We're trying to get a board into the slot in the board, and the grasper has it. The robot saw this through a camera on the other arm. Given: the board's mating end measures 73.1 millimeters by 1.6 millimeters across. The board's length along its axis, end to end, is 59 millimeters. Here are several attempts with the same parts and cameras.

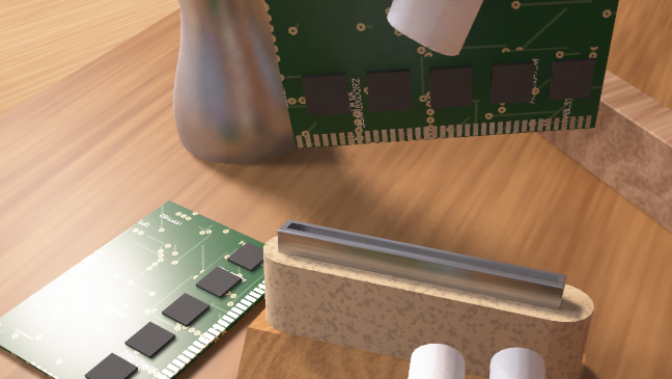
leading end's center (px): [448, 136]

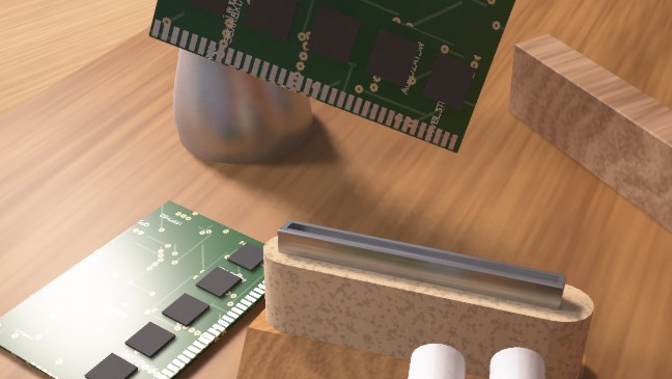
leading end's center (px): [311, 97]

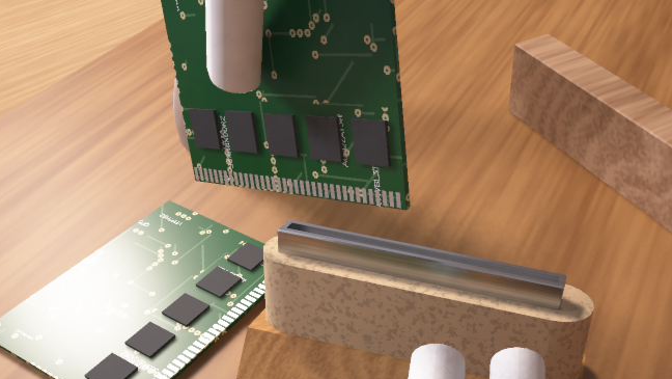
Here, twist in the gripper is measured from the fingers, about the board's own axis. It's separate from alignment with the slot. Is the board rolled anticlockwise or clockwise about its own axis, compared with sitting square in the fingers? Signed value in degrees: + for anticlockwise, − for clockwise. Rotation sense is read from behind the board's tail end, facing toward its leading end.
+31
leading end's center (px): [292, 193]

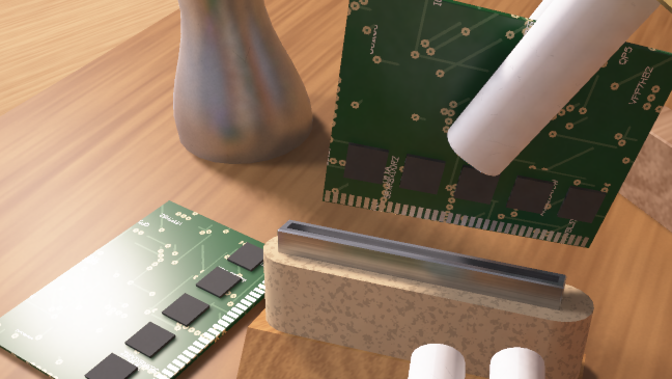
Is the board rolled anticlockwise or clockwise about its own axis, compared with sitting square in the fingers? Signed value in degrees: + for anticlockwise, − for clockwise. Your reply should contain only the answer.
+17
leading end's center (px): [460, 224]

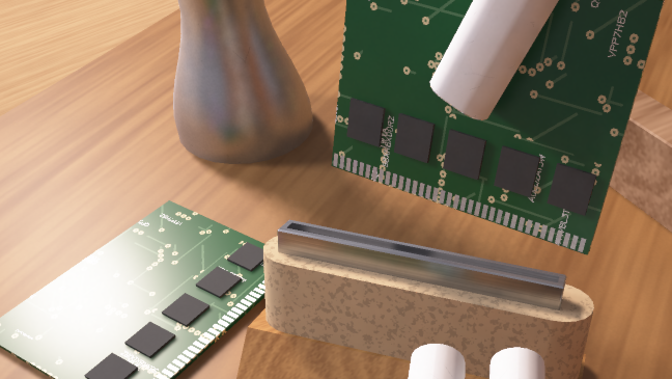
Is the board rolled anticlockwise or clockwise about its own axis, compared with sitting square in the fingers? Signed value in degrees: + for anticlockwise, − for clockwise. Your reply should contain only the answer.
-4
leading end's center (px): [454, 207]

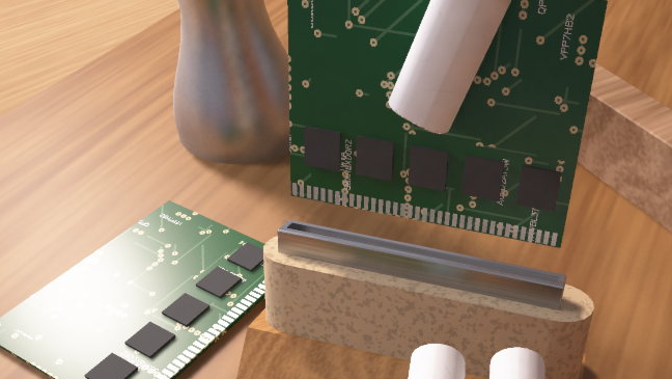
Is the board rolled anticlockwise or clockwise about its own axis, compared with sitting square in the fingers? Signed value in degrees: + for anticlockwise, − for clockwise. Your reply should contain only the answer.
0
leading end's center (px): [422, 220]

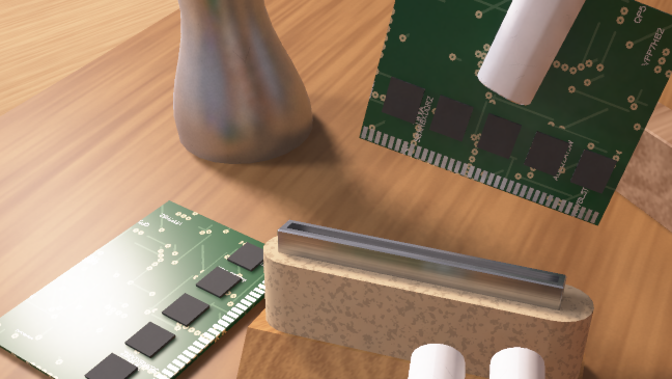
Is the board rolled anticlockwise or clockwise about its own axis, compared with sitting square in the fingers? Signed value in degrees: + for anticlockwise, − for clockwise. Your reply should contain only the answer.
+9
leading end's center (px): [479, 181]

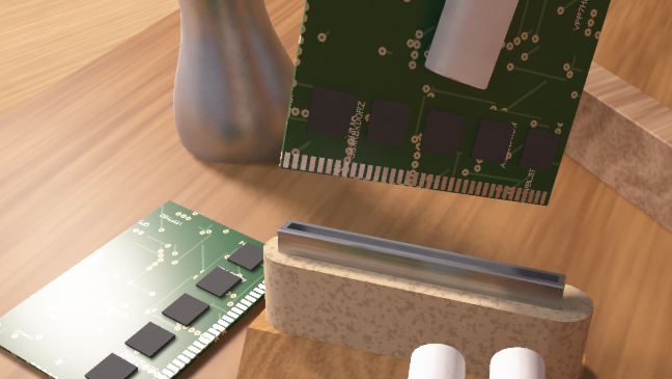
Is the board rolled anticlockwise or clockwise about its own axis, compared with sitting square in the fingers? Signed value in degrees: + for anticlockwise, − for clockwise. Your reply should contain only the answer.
0
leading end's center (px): [424, 188]
